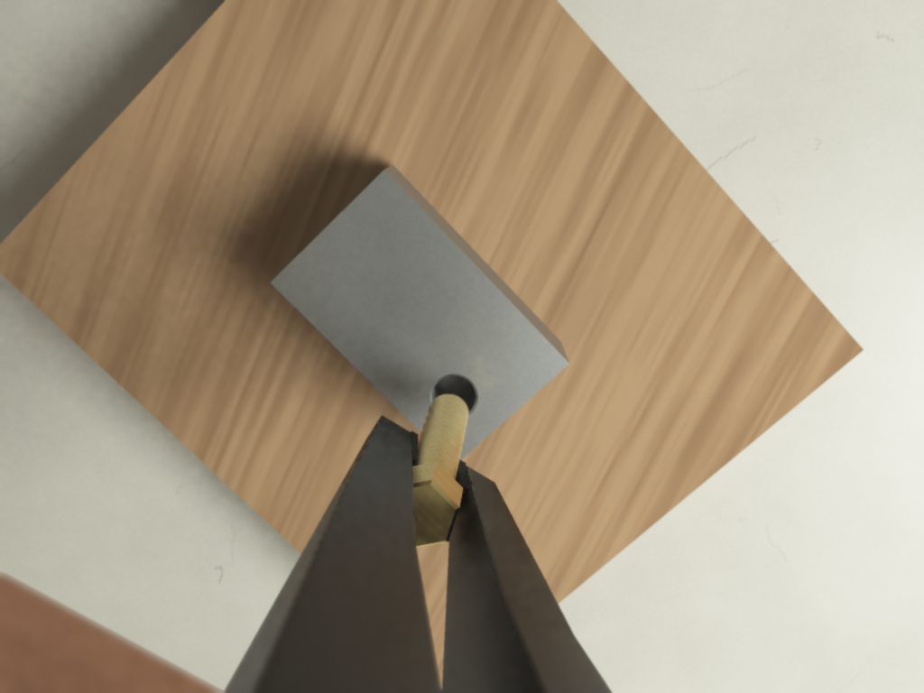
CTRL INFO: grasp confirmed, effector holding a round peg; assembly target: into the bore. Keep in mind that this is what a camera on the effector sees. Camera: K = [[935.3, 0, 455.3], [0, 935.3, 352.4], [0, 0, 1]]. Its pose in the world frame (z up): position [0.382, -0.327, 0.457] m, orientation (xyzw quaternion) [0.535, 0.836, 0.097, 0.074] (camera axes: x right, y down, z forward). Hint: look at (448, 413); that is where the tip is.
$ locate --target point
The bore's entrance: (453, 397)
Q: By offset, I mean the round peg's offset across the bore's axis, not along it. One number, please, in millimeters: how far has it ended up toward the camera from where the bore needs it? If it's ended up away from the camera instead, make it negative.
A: -1 mm
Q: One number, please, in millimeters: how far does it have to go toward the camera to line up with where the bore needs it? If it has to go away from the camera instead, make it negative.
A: +1 mm
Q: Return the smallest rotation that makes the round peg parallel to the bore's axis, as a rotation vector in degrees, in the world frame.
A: [-3, -3, 0]
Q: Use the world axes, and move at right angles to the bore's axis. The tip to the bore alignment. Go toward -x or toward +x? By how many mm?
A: 1 mm -x
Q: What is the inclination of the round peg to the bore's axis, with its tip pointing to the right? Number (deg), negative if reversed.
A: 3
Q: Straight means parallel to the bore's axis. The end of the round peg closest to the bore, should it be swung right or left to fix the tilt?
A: It should be swung left.
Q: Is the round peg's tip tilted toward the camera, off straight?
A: Yes.
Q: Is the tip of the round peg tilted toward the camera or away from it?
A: toward
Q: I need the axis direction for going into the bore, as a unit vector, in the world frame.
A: [0.00, 0.00, -1.00]
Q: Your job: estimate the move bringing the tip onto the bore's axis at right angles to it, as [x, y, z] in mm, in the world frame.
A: [-1.0, 0.5, 0.0]
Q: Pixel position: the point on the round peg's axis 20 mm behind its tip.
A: (438, 450)
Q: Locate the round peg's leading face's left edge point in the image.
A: (428, 411)
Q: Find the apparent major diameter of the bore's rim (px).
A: 44
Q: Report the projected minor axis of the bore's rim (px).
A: 42
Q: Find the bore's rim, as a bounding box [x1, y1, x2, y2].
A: [432, 376, 475, 418]
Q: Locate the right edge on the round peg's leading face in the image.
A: (468, 415)
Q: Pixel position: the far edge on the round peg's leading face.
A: (447, 432)
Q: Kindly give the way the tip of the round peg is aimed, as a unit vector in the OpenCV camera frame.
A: [0.08, -0.27, 0.96]
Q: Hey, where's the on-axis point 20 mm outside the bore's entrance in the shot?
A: (451, 427)
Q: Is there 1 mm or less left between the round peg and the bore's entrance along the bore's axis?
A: no
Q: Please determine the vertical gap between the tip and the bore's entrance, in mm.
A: 9
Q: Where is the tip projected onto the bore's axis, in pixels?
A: (452, 409)
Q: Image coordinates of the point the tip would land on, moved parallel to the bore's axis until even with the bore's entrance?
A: (449, 400)
